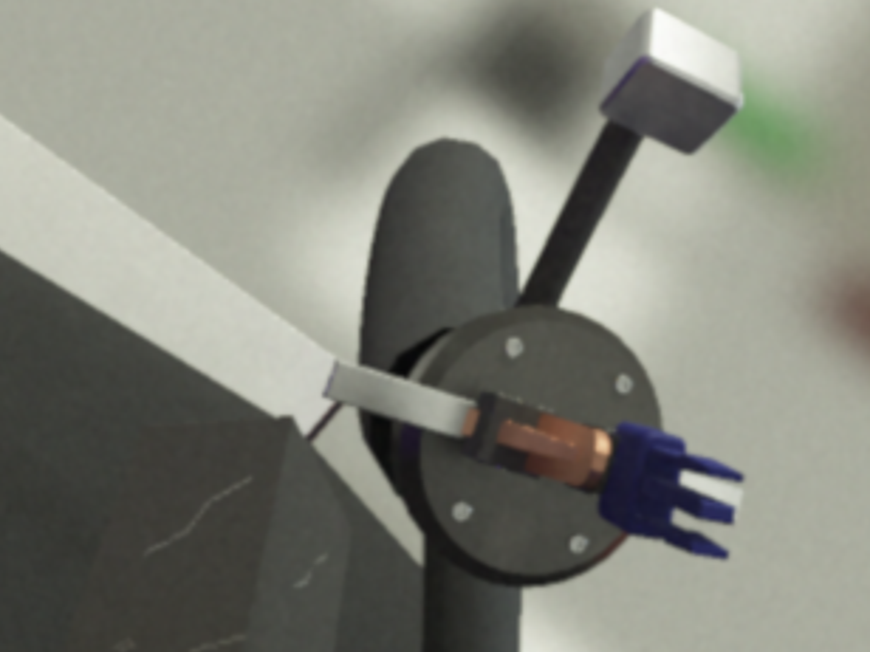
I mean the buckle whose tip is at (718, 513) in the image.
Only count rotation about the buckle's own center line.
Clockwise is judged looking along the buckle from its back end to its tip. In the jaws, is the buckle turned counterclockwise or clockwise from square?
clockwise
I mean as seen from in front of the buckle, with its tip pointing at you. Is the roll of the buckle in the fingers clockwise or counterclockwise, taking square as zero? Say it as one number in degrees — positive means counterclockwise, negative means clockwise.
+5
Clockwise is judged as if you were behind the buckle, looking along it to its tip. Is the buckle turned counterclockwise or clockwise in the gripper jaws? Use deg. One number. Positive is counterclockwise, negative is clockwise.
-5
